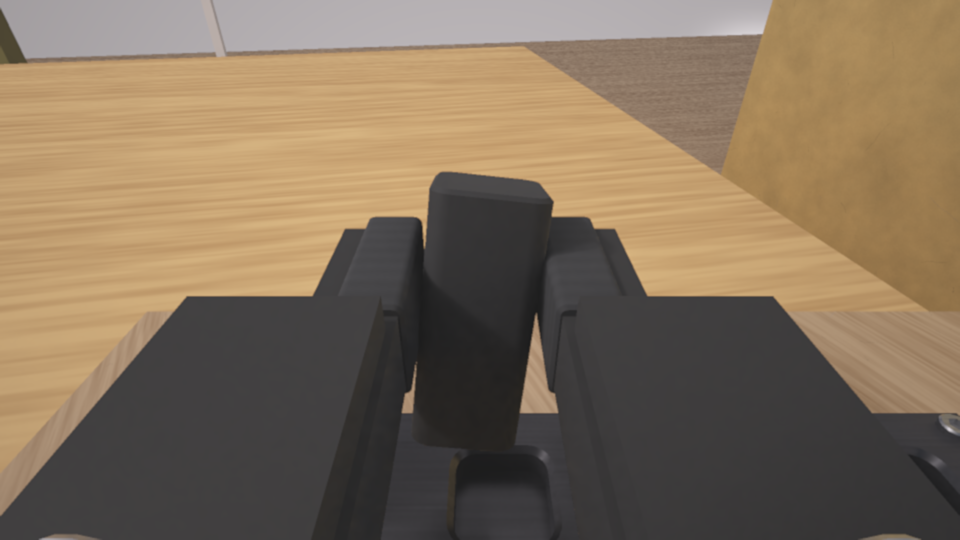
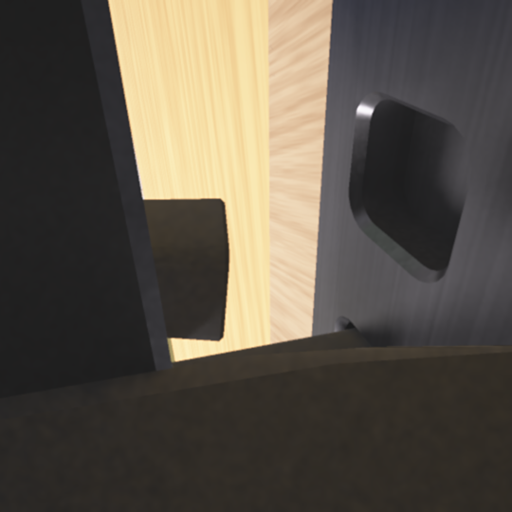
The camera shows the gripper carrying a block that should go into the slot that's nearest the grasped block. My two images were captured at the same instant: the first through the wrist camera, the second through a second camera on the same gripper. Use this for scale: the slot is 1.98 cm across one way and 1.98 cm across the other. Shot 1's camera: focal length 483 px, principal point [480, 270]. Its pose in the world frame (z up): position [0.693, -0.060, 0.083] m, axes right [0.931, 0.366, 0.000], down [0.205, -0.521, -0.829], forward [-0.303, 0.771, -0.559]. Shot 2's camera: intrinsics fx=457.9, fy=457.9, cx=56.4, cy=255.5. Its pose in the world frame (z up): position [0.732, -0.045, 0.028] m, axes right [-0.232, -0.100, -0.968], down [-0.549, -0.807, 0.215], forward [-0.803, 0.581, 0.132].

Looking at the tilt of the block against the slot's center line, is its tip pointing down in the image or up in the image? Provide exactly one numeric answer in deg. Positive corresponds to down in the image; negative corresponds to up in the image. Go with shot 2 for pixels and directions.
14

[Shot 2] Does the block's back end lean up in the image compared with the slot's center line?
Yes

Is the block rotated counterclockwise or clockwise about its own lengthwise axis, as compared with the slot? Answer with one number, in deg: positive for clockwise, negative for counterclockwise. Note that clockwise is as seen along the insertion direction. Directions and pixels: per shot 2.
0

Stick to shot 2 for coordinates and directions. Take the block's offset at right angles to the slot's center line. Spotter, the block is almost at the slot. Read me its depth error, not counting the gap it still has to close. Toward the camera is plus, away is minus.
-4.1 mm

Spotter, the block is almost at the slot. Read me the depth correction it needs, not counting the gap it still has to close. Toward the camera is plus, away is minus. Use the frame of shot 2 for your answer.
+4.1 mm

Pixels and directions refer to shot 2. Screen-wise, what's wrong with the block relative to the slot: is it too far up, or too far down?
It's too far down on the screen.

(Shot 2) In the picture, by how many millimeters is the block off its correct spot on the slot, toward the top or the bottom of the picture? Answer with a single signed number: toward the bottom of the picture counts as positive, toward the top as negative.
+6.3 mm

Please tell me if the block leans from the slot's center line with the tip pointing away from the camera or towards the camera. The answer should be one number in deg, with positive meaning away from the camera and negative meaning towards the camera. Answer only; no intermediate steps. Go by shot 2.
-8

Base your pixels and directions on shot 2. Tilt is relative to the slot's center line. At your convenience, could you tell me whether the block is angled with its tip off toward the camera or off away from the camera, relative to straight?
Toward

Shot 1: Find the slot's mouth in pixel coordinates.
[503, 492]

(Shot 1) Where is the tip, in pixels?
[463, 417]

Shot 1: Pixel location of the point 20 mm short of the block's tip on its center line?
[475, 314]

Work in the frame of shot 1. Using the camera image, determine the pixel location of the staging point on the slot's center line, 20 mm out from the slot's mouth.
[506, 429]

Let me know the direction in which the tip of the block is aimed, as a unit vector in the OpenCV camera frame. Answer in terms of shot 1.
[-0.11, 0.94, 0.33]

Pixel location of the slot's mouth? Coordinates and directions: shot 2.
[397, 185]

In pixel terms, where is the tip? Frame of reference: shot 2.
[224, 268]

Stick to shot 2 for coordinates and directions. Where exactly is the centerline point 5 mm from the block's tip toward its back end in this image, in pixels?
[189, 267]

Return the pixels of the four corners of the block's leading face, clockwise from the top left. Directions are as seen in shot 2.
[224, 196], [230, 255], [223, 344], [219, 278]

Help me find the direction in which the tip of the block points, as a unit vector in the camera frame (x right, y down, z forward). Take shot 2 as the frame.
[0.96, 0.02, -0.28]

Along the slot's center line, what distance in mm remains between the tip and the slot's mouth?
23.6 mm

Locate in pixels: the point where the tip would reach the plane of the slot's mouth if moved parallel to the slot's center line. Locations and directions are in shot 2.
[391, 233]

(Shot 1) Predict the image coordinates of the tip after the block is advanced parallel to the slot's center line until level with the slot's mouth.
[466, 494]

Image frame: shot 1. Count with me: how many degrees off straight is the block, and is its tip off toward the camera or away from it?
15 degrees, toward the camera.

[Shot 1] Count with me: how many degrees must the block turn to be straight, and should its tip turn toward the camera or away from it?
15 degrees, away from the camera.

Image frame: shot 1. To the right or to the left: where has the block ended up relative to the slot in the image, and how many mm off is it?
To the left, 7.5 mm

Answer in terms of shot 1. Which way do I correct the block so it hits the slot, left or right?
right
